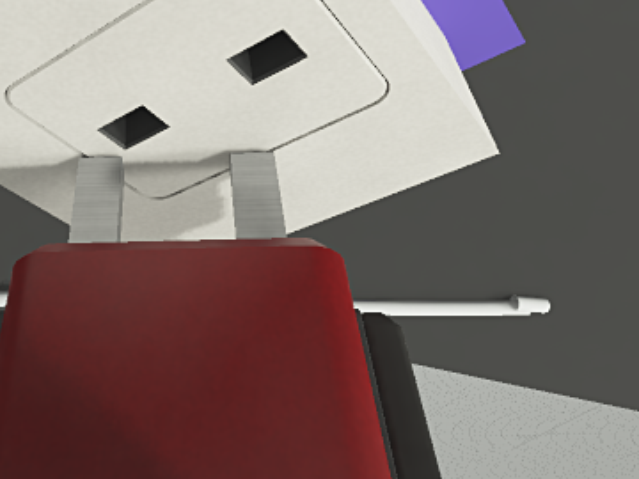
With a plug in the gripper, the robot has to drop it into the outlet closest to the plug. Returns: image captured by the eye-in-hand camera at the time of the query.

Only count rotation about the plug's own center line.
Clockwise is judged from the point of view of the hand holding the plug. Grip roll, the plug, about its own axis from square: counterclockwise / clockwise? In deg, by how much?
counterclockwise, 2°

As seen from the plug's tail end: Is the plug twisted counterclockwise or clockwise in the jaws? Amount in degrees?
counterclockwise, 2°
